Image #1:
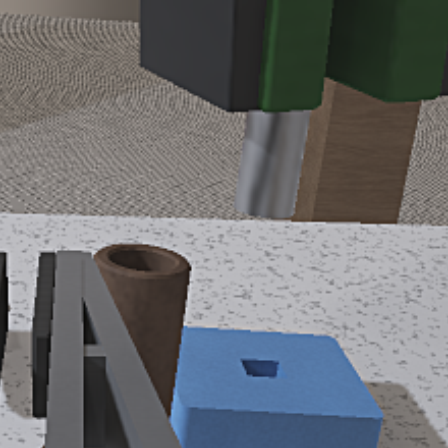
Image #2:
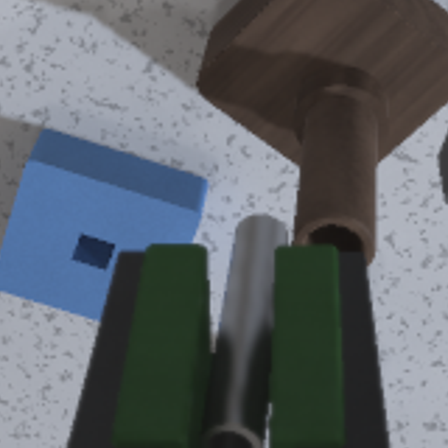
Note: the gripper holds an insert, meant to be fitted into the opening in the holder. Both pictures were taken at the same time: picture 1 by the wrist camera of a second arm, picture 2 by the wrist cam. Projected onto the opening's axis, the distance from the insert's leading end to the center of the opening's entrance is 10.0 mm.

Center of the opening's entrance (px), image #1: (142, 258)
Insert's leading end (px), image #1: (263, 209)
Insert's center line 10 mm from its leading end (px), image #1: (276, 126)
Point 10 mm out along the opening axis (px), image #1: (152, 182)
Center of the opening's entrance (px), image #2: (333, 249)
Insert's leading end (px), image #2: (261, 235)
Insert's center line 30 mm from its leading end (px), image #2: (232, 438)
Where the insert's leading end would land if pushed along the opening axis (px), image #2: (269, 183)
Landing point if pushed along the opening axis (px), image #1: (251, 287)
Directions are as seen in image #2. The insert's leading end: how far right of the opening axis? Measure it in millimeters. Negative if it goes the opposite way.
-10.1
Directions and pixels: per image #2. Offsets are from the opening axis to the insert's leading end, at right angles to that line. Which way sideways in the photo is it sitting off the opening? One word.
left
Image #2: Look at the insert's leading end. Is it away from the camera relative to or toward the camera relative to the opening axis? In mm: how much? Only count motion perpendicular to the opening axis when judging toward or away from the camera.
Toward, 10.5 mm
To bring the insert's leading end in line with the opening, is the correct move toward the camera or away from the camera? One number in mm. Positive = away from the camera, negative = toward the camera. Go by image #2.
10.5
